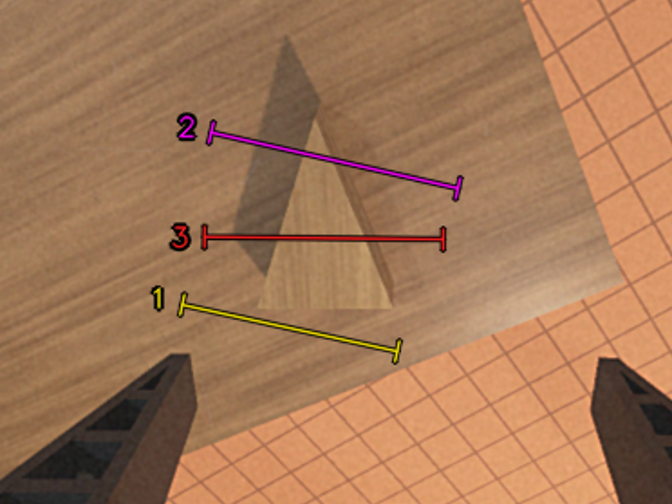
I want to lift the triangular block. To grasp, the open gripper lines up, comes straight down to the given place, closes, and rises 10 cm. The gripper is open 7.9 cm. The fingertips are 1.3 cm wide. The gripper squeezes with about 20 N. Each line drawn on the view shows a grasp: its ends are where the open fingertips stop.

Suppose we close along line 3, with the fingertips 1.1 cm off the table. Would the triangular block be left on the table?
No
